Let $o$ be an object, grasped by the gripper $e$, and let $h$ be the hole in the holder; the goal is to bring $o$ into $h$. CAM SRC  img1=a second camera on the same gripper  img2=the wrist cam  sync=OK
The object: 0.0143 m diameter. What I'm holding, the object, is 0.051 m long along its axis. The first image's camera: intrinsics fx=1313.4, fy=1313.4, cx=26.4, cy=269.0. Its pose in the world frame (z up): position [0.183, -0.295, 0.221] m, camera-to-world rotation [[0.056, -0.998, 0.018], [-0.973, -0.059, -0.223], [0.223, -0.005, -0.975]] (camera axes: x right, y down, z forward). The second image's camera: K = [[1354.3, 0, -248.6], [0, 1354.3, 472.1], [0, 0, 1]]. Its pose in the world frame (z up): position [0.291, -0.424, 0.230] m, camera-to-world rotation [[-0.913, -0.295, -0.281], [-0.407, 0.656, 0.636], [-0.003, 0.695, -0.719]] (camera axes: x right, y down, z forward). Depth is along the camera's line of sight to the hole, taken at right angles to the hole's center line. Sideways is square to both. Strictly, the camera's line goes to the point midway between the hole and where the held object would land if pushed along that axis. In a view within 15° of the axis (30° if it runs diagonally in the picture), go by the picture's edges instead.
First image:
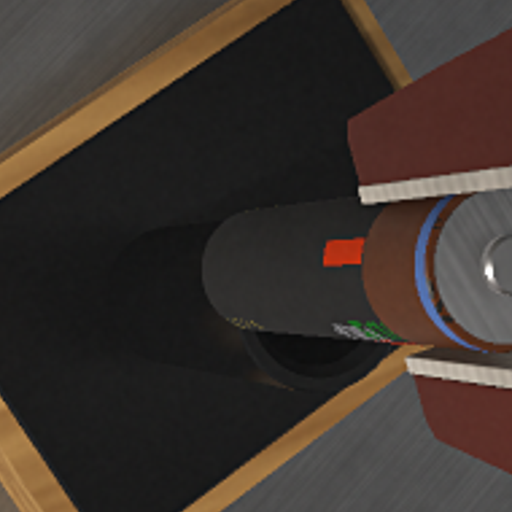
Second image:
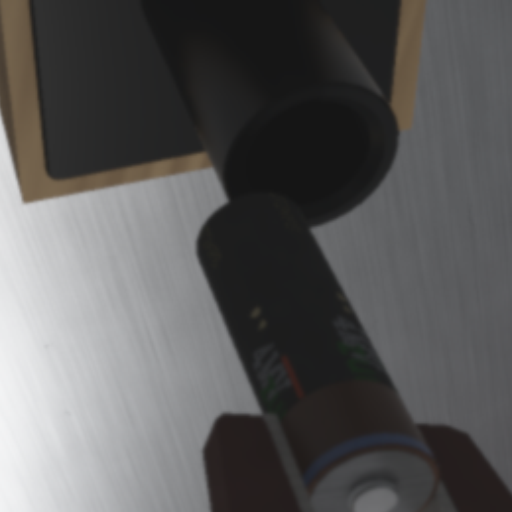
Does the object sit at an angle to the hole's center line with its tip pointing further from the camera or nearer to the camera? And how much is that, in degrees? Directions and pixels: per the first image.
1 degree nearer
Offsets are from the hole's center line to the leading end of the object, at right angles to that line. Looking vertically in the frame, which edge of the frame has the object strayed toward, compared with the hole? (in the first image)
The top edge
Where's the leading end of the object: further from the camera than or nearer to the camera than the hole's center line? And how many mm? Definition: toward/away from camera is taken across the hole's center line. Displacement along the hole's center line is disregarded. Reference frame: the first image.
10.7 mm nearer
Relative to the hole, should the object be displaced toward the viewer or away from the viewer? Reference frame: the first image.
Away from the viewer
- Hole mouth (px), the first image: [320, 301]
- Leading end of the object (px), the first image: [256, 269]
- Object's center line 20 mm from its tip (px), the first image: [335, 268]
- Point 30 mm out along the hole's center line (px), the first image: [450, 307]
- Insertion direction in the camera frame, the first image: [-0.22, 0.01, 0.97]
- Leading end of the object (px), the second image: [249, 236]
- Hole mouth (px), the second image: [310, 161]
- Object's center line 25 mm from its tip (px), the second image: [303, 351]
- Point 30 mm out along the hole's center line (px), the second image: [385, 296]
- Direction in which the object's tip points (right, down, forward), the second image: [0.00, -0.69, 0.73]
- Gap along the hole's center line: 5.1 mm
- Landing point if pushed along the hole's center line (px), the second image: [239, 215]
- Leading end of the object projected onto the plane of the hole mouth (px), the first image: [240, 270]
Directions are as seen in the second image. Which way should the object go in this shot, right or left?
It should go right.
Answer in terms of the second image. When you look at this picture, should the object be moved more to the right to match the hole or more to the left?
right
